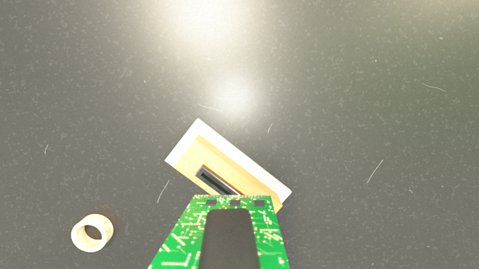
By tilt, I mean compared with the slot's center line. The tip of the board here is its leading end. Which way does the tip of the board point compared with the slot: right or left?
Right
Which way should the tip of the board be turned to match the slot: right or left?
Left
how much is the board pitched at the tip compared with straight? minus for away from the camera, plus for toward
-3°
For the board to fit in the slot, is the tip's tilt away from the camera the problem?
Yes
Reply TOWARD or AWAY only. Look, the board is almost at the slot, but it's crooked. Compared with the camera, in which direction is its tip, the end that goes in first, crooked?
AWAY
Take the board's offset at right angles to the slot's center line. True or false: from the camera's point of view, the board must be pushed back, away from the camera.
True
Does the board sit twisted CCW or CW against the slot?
It sits twisted 39° CCW.
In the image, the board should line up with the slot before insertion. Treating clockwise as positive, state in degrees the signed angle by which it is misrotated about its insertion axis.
-39°
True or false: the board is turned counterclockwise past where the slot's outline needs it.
True
